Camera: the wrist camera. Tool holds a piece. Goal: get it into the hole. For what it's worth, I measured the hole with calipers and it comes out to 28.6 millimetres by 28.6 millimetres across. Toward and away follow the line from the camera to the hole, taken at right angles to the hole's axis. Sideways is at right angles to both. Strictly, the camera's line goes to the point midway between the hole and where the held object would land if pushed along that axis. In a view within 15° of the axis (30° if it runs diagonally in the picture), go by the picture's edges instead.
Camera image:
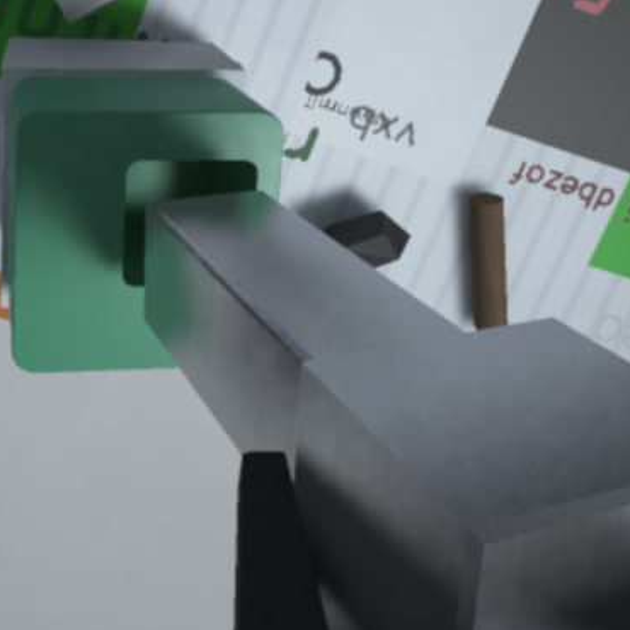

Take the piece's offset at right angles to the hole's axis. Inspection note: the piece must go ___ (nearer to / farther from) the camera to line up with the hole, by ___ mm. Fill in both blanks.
Nearer to, 1 mm
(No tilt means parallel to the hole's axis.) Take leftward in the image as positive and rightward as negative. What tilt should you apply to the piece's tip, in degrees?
-8°
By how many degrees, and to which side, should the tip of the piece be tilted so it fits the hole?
8° to the right
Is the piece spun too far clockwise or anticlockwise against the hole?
anticlockwise
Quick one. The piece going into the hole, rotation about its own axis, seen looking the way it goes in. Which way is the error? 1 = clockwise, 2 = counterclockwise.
2
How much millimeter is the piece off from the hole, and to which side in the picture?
1 mm to the left
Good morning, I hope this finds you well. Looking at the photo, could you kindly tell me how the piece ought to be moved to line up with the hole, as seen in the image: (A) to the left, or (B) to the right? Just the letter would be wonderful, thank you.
B
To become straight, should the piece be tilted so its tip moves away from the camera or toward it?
It should be tilted so its tip moves away from the camera.
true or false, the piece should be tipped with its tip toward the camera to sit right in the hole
false
